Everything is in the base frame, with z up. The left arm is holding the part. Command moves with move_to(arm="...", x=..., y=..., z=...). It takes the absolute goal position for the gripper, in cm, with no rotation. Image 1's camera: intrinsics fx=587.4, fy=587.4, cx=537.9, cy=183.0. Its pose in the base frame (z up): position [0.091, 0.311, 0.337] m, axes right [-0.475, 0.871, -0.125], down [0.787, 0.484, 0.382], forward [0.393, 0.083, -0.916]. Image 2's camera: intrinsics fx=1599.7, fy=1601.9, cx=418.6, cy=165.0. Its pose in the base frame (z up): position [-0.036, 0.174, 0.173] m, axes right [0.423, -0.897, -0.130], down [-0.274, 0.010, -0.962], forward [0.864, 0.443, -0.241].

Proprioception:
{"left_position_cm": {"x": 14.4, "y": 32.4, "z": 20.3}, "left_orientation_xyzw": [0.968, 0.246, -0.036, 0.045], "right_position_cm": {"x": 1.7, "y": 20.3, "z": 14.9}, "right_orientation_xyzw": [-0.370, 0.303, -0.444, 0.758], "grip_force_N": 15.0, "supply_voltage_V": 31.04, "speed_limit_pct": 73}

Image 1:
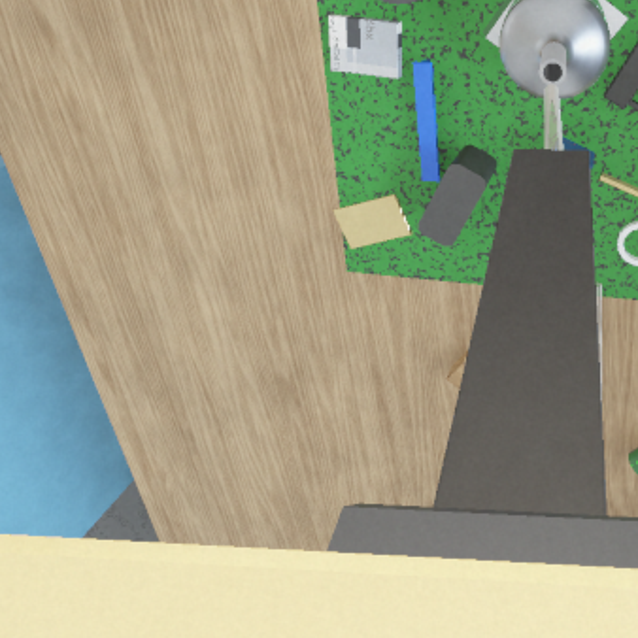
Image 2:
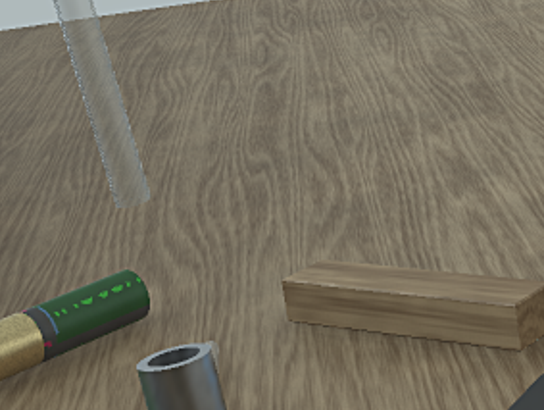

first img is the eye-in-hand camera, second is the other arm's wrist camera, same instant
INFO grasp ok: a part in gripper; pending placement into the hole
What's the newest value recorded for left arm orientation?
[0.968, 0.246, -0.036, 0.045]
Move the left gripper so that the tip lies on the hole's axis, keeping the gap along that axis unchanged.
move_to(arm="left", x=14.4, y=32.4, z=20.3)
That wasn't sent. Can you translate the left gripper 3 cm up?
move_to(arm="left", x=14.4, y=32.4, z=23.3)
